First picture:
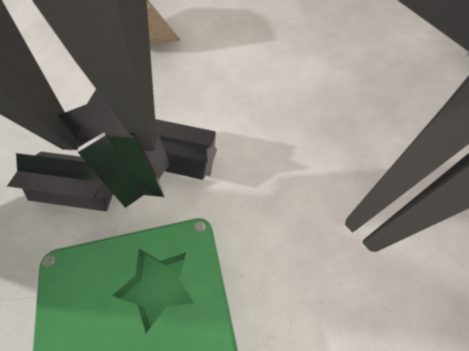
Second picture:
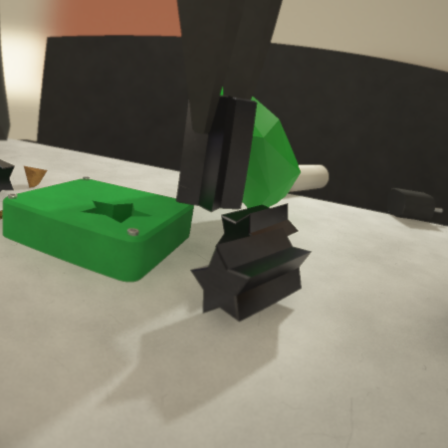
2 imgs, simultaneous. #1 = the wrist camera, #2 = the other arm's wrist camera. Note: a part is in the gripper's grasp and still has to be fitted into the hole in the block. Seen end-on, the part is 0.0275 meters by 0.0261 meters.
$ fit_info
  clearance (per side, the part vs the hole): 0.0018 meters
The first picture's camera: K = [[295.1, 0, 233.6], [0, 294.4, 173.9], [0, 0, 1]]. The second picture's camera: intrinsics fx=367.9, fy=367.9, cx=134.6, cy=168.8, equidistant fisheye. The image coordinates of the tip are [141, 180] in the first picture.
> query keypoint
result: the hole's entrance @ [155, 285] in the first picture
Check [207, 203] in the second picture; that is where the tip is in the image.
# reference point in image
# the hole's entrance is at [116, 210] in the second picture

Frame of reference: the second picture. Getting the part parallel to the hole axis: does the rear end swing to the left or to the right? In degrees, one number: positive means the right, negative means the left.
0
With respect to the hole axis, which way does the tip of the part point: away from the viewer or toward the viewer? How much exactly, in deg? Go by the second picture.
0°
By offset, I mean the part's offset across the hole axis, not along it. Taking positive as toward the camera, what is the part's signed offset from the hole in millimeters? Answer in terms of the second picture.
+17 mm
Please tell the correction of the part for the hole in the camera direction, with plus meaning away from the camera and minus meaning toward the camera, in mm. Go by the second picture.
+17 mm
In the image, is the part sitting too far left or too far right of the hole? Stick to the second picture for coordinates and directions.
Right
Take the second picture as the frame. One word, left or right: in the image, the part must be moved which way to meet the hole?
left
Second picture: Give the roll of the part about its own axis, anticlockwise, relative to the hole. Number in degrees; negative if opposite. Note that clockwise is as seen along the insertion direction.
-14
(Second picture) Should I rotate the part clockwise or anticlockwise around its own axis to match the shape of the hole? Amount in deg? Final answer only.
14° anticlockwise
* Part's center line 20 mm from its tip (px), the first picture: [127, 156]
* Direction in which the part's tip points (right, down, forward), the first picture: [0.00, 0.48, 0.88]
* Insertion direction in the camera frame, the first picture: [0.00, 0.48, 0.88]
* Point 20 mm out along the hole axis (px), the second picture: [120, 169]
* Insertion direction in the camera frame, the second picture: [-0.11, 0.98, 0.18]
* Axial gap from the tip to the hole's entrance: 13 mm
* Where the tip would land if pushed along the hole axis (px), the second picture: [202, 233]
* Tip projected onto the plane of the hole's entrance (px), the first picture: [148, 193]
